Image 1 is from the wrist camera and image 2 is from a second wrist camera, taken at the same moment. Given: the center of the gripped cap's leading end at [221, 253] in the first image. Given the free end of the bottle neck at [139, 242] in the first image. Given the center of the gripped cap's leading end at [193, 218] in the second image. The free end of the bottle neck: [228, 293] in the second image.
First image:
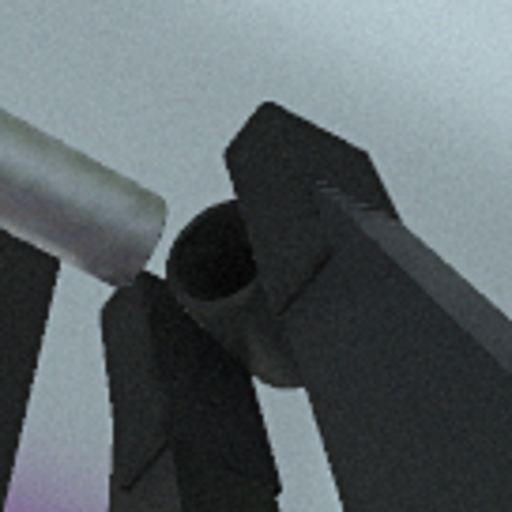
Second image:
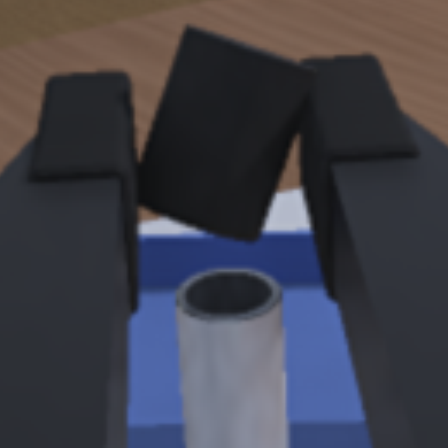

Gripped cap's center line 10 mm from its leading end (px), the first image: [263, 298]
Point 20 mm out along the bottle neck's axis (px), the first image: [293, 326]
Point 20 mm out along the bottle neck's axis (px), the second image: [218, 114]
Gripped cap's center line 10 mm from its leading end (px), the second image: [225, 125]
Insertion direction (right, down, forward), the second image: [0.04, 0.90, 0.43]
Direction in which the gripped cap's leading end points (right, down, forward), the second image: [-0.33, 0.94, 0.11]
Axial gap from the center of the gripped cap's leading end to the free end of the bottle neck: 8.4 mm
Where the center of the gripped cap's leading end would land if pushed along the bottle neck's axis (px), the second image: [197, 291]
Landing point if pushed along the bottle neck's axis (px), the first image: [155, 217]
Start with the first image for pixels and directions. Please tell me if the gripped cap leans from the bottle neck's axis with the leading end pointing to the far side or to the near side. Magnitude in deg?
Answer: 26 degrees to the near side
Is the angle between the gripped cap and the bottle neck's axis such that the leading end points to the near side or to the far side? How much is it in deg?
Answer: 26 degrees to the near side
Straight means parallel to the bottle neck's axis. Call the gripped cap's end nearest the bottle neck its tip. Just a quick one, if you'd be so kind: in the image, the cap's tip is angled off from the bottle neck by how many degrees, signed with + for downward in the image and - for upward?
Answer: -12°
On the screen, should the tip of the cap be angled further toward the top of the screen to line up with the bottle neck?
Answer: No
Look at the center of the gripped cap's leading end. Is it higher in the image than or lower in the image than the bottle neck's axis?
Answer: Higher
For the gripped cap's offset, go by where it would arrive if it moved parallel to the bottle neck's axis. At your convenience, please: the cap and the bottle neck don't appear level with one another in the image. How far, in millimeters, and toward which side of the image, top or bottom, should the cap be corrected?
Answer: Toward the bottom, 3.2 mm
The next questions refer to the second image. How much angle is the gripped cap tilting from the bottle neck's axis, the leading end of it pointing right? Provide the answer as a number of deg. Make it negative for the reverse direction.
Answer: -22
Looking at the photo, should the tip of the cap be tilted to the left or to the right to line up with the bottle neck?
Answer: To the right.
